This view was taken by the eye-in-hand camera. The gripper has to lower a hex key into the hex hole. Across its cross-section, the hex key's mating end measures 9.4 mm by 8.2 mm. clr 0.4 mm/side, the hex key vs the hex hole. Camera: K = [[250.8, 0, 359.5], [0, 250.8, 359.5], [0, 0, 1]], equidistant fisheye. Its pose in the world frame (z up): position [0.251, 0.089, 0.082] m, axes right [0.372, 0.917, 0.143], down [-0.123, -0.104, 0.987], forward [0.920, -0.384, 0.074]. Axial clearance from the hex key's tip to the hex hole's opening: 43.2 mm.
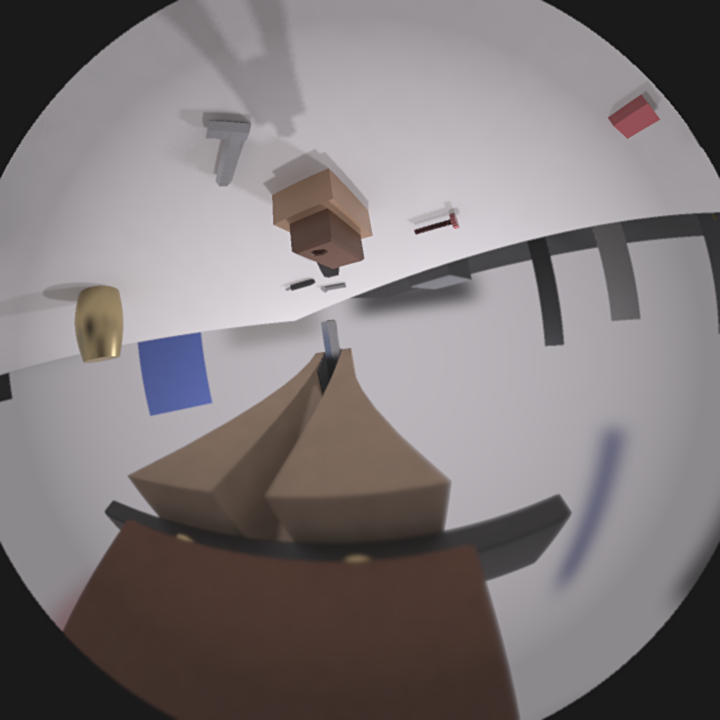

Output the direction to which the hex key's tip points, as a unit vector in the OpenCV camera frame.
[-0.14, -0.99, -0.07]
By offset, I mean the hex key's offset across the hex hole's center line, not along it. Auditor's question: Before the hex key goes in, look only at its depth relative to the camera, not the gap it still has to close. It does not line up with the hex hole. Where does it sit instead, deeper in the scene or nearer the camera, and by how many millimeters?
Nearer the camera, 3 mm
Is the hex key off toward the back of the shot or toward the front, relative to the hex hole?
Toward the front
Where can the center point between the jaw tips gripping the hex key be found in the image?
[336, 363]
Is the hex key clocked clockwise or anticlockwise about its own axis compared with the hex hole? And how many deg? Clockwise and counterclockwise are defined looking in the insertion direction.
Can't tell exactly from this view: somewhere between 45° clockwise and 16° clockwise. A closer look or another angle would help.
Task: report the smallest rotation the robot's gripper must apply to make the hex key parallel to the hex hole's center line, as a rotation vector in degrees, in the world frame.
[0, 0, 0]
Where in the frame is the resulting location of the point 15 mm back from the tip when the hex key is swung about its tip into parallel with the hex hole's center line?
[332, 346]
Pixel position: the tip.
[328, 320]
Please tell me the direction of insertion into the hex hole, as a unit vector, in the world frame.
[0.00, 0.00, -1.00]
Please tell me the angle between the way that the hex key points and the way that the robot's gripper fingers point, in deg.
74
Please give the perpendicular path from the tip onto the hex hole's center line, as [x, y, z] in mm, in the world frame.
[2.3, -1.7, 0.0]
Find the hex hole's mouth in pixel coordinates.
[318, 252]
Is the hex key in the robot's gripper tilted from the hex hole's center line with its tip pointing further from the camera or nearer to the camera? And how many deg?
0°
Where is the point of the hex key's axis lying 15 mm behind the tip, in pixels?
[332, 346]
